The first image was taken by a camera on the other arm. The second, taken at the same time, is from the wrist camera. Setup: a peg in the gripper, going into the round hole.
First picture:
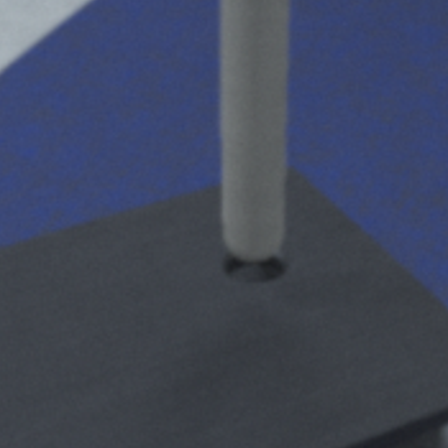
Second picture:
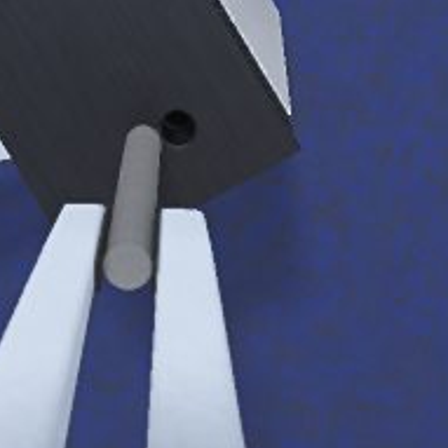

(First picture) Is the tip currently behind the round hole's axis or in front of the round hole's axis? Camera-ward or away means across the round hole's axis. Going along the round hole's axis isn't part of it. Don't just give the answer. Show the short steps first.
The first picture: tip at [253, 256], round hole at [255, 263]
The second picture: tip at [143, 137], round hole at [177, 129]
Let g be the gap along the axis, d the offset away from the first picture's camera, and s the offset to the right in the first picture
s ≈ -0.3 mm
In the first picture it looks 0.9 mm out along the axis: 0.82 g + 0.57 d = 0.9
In the second picture it looks -7.3 mm across the axis (right is positive): 1.0 d + 0.07 s = -7.3
Solving: g = 6.2 mm, d = -7.3 mm
=> in front

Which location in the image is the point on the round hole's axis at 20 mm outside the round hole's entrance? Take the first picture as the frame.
[255, 133]

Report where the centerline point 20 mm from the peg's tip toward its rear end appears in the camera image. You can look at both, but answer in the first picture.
[253, 116]

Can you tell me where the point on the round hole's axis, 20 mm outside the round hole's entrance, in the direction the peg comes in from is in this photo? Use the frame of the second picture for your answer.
[177, 159]

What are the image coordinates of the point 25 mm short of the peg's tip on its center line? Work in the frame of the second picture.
[138, 178]

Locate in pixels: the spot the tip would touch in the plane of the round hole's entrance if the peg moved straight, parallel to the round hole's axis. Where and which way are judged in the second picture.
[144, 129]

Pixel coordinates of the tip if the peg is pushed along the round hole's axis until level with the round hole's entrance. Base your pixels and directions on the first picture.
[253, 295]

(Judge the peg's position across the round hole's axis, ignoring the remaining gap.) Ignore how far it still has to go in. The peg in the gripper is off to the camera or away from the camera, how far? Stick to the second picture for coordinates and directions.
Away from the camera, 0.7 mm.

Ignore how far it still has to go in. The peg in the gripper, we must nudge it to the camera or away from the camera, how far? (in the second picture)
To the camera, 0.7 mm.
